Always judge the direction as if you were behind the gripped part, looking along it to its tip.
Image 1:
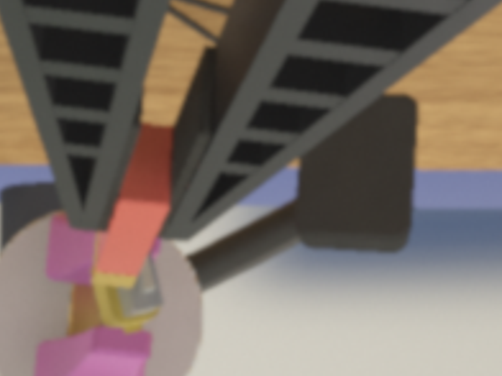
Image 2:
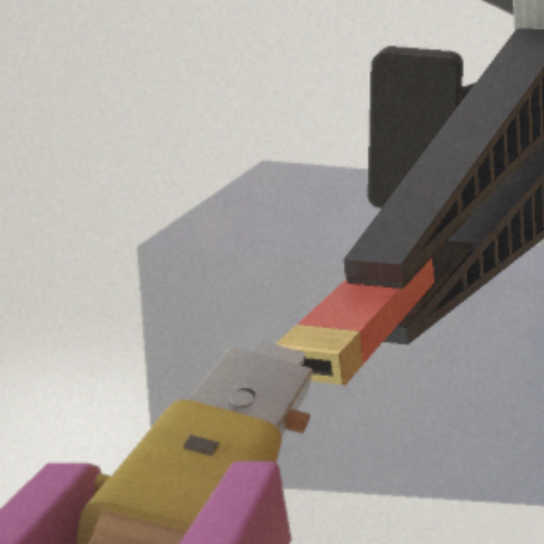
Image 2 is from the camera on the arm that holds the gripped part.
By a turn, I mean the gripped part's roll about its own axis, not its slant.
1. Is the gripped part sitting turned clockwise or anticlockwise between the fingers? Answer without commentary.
Clockwise
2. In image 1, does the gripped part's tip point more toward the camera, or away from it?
Toward
